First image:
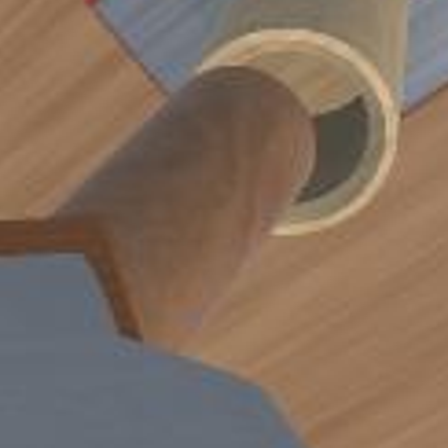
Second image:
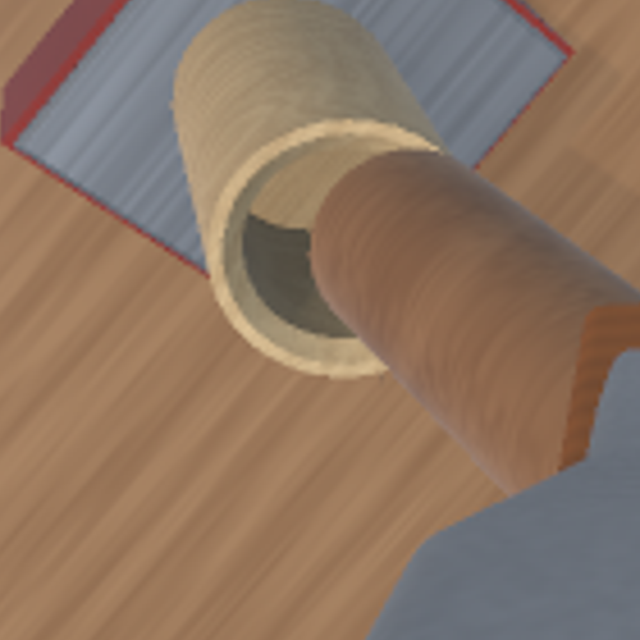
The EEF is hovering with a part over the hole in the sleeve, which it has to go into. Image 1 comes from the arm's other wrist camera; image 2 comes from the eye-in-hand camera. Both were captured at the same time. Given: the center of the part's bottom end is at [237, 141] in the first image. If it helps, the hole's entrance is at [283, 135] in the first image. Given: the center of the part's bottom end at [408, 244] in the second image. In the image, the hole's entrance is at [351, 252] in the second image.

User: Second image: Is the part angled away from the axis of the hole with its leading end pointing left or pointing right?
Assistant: left
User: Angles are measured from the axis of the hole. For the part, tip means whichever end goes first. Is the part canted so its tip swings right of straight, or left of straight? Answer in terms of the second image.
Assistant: Left
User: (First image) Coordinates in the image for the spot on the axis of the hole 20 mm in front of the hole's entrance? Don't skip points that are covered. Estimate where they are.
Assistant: [264, 201]
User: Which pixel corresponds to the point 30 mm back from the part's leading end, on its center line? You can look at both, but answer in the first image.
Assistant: [150, 243]
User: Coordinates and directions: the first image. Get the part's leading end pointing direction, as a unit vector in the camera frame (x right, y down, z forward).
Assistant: [0.45, -0.47, 0.76]
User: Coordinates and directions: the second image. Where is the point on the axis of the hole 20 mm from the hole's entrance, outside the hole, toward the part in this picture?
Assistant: [385, 333]
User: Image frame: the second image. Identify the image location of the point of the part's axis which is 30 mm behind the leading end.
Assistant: [532, 354]
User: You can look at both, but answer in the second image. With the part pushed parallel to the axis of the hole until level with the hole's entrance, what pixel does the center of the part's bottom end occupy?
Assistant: [404, 238]
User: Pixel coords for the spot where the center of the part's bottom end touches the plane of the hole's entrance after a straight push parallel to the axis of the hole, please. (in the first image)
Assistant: [239, 136]
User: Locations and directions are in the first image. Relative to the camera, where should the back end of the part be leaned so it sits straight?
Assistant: Toward the camera
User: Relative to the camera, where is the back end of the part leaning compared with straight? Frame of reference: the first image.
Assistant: Away from the camera
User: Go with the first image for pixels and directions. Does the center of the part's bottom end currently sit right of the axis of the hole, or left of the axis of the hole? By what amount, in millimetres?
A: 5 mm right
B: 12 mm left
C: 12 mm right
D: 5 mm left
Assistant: D
